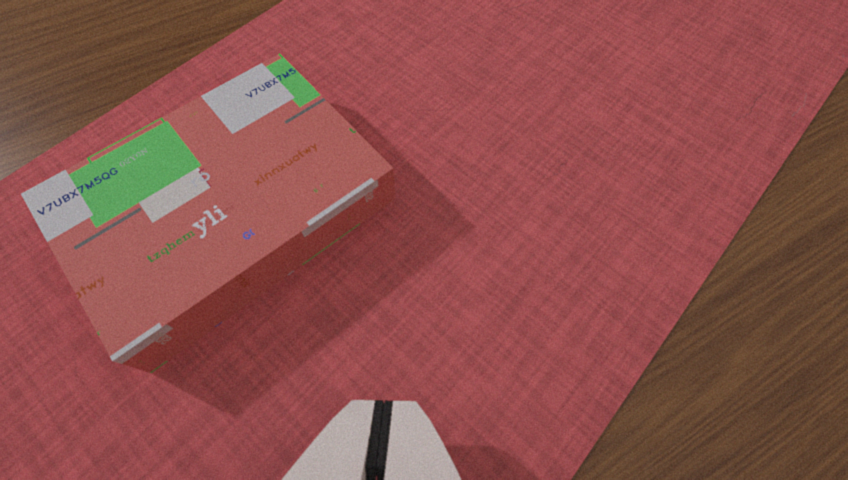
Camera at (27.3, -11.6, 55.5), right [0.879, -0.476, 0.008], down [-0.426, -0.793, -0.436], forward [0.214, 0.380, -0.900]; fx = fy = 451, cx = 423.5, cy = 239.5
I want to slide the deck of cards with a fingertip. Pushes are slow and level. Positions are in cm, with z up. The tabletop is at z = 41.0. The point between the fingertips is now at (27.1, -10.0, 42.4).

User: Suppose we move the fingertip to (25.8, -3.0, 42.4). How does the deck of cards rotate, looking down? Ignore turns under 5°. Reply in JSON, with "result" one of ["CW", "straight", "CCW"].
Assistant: {"result": "straight"}
